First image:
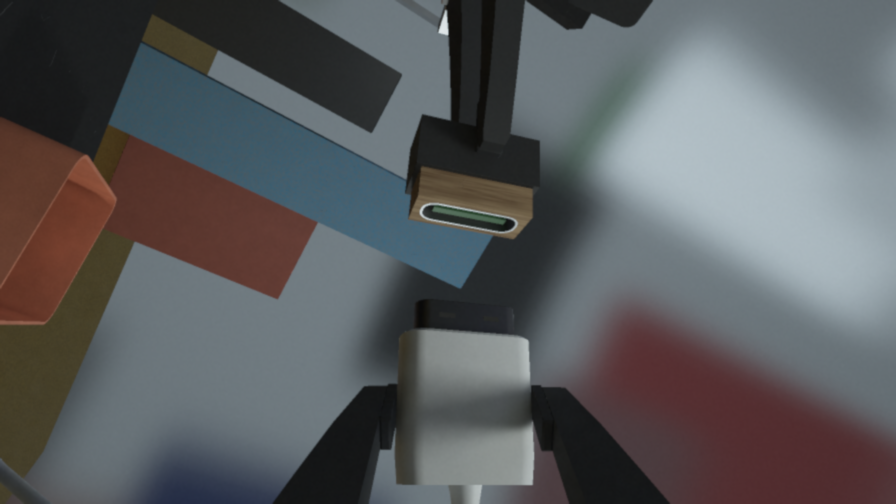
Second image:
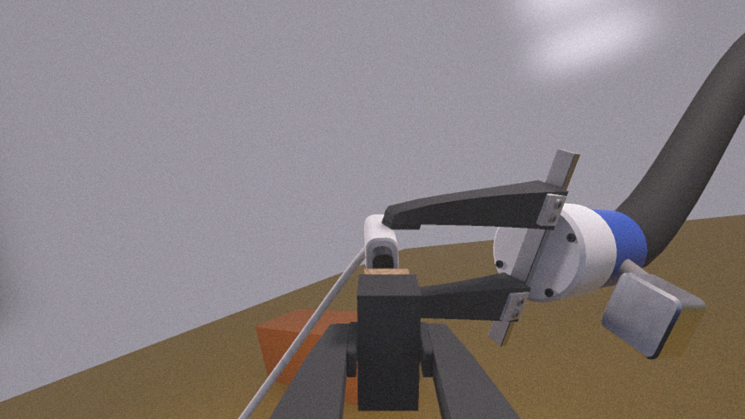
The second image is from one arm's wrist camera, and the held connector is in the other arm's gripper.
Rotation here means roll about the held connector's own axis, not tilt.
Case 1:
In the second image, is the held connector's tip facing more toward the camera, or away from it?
toward
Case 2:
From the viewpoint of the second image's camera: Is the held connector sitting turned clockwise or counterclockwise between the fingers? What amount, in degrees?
counterclockwise, 17°
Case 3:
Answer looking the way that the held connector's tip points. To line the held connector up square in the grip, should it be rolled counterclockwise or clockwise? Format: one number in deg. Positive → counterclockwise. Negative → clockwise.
17
